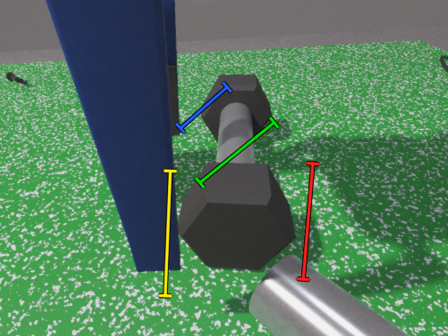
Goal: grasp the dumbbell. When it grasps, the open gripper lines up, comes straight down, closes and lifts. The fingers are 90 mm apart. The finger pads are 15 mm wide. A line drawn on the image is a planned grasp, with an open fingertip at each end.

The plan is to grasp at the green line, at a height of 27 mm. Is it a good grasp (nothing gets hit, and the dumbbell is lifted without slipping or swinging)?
No.
